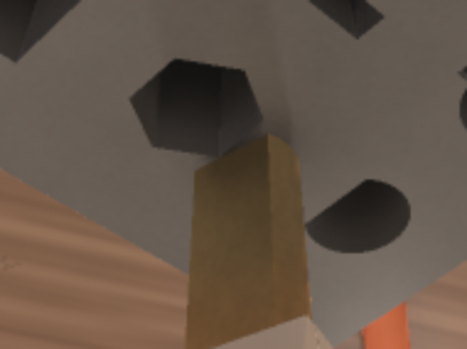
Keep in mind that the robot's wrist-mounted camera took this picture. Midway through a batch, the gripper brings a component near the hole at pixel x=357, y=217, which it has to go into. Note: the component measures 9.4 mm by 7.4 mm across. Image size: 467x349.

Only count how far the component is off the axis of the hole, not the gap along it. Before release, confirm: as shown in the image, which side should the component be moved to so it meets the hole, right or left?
Right
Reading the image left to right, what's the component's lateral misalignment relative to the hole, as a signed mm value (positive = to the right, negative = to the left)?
-9.9 mm
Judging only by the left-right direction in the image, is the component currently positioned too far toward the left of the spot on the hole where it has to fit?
Yes
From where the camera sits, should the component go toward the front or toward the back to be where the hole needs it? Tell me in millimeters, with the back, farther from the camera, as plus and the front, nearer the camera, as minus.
+9.1 mm
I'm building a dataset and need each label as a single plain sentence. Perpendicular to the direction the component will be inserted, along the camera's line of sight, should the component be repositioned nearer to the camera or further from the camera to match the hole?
It should be repositioned further from the camera.
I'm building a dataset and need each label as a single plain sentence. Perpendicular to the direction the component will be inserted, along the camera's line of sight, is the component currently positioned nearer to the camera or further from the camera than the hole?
It is positioned nearer to the camera.
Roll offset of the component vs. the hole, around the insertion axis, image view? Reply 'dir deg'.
cw 14
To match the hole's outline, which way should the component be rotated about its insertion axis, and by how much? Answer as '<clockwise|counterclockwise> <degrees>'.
counterclockwise 14
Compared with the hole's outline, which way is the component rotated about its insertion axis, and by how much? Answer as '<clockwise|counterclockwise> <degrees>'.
clockwise 14
